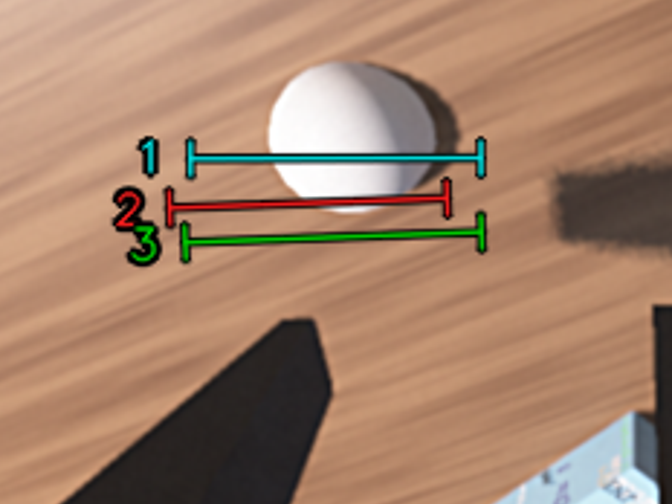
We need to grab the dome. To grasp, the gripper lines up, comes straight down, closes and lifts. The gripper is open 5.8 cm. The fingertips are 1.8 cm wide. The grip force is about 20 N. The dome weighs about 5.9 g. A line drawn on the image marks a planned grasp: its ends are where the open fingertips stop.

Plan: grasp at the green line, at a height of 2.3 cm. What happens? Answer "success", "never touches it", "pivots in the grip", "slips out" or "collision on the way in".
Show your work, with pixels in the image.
Open fingertips: [185, 242] and [481, 232]
Way in: clear.
Between the pads: nothing. They close 0.6 cm short of it.
Answer: never touches it
